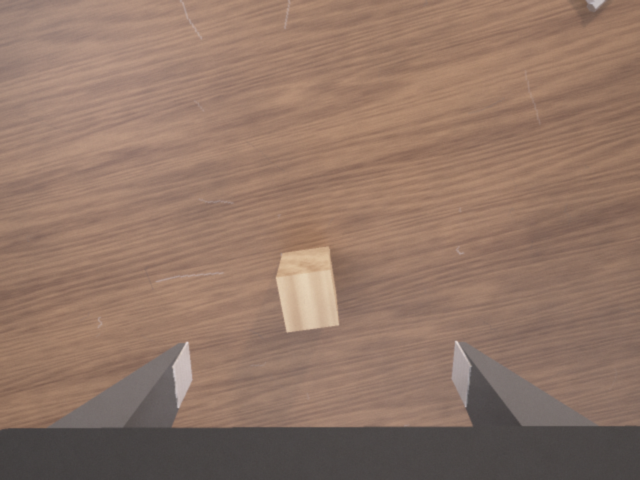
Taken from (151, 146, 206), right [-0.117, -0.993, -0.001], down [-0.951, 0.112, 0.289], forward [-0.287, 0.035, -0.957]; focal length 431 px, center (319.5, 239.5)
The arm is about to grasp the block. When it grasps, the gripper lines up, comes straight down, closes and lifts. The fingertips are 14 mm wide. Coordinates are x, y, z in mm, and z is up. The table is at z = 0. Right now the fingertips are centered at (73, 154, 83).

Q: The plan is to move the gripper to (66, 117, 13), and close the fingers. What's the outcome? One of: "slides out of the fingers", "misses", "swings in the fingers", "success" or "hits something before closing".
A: hits something before closing
